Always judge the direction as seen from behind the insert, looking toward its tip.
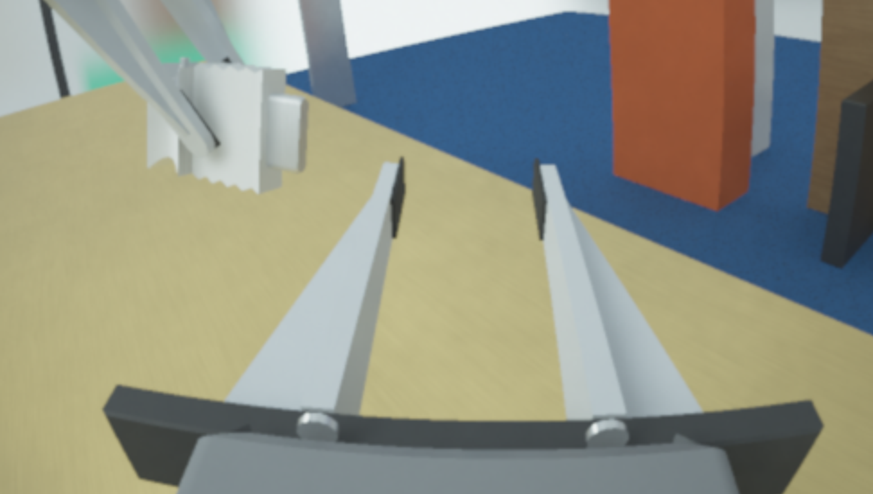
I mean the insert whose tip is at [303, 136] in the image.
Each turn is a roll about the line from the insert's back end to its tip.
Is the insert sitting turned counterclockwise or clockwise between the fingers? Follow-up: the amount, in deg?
counterclockwise, 25.4°
